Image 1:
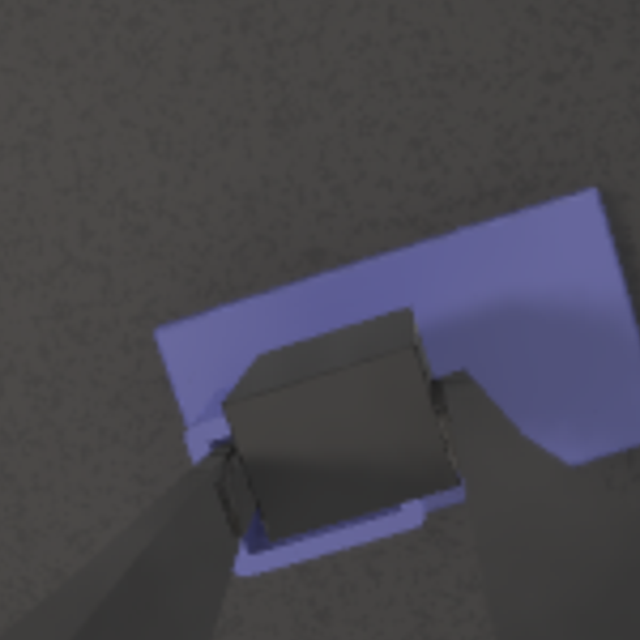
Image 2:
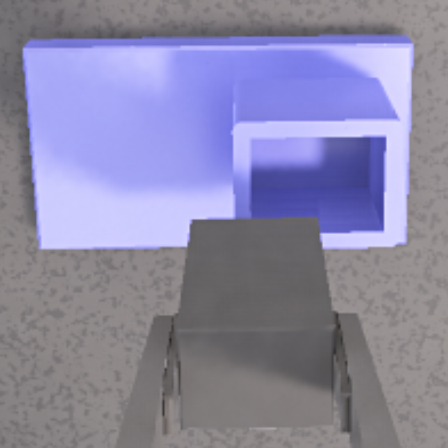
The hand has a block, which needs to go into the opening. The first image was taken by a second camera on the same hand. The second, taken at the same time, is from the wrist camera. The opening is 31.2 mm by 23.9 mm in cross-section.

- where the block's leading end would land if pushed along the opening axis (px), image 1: (354, 378)
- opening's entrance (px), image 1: (304, 477)
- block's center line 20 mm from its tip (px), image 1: (348, 408)
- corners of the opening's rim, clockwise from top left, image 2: (249, 138), (386, 136), (383, 232), (251, 234)
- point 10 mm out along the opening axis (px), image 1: (300, 492)
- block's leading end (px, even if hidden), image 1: (352, 385)
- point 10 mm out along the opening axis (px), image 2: (321, 203)
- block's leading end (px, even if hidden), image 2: (255, 259)
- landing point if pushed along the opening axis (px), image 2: (254, 247)
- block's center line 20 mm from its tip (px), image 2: (255, 305)
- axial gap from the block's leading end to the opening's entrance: 6 mm
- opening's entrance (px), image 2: (317, 185)
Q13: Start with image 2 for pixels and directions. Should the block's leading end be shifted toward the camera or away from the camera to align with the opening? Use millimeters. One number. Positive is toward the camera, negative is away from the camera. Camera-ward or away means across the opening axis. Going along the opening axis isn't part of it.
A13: 14
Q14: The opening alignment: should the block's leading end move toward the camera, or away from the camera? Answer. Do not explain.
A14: toward
